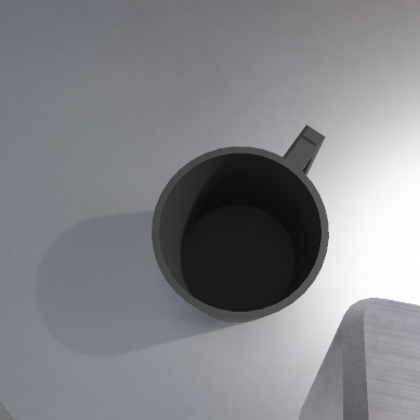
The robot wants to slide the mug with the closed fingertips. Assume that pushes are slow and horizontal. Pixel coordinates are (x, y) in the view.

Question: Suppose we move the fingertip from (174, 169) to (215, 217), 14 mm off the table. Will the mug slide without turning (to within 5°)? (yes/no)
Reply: yes
